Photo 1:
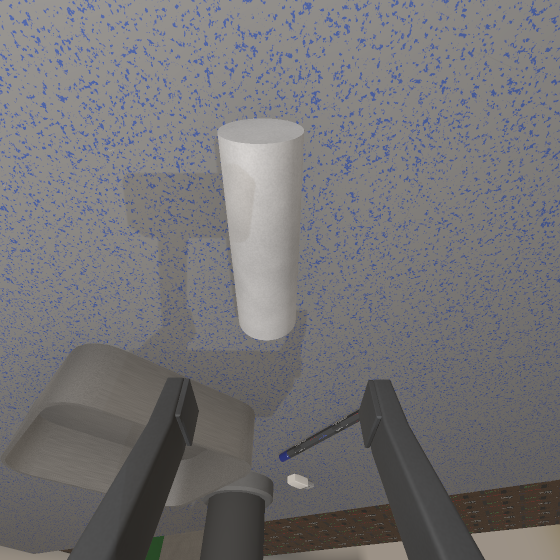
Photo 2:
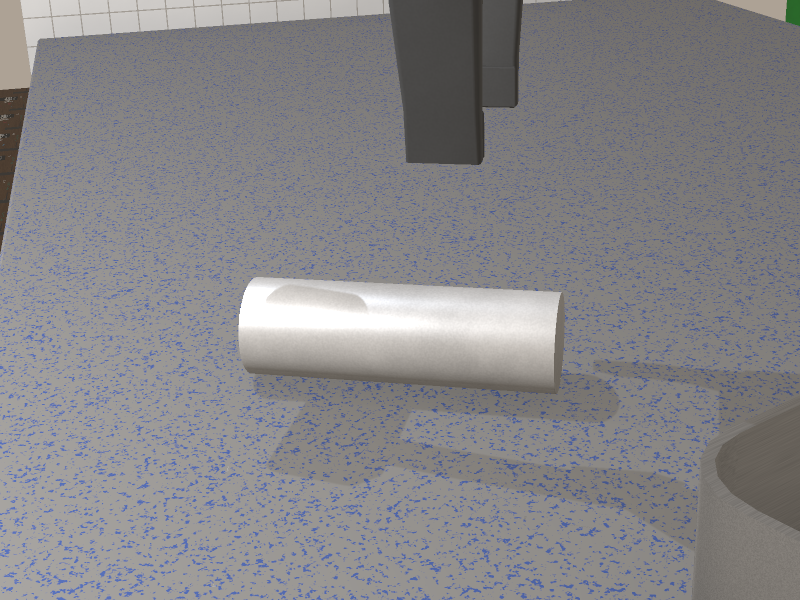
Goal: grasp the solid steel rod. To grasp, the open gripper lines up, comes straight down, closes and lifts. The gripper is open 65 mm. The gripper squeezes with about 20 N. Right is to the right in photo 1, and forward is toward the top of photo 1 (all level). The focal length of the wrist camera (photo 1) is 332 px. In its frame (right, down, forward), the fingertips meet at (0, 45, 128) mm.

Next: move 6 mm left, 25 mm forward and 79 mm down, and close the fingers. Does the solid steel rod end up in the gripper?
Yes

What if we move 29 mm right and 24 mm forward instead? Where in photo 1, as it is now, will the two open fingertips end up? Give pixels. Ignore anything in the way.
(269, 356) and (460, 358)

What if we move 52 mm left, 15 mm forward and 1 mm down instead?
(44, 369) and (223, 370)

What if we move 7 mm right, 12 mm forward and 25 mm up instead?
(193, 448) and (405, 450)

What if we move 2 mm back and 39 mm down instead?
(211, 323) and (347, 325)
